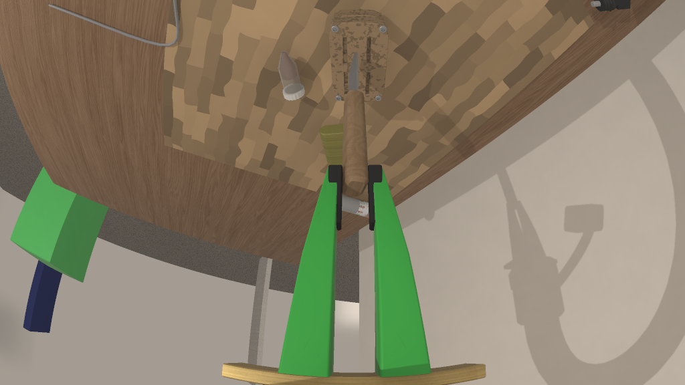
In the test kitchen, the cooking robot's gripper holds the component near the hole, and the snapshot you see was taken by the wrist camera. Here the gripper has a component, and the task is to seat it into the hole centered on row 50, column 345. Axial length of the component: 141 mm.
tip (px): x=352, y=59
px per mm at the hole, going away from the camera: 1.0
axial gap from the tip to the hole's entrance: 5 mm
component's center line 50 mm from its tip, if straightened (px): x=353, y=90
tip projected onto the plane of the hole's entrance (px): x=352, y=57
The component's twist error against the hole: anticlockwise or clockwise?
The twist error is clockwise.
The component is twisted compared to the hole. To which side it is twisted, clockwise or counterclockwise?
Clockwise
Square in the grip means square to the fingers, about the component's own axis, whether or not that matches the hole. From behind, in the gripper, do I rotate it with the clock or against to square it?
against
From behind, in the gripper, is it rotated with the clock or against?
with
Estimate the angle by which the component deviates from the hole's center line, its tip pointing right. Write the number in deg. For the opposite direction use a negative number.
0
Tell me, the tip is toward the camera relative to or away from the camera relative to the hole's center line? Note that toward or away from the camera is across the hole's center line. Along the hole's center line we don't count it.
away
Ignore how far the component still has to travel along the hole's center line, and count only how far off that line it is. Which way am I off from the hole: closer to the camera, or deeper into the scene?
Deeper into the scene.
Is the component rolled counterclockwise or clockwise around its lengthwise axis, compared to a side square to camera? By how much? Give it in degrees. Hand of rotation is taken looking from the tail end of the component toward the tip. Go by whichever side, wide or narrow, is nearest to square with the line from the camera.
clockwise, 14 degrees
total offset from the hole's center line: 10 mm
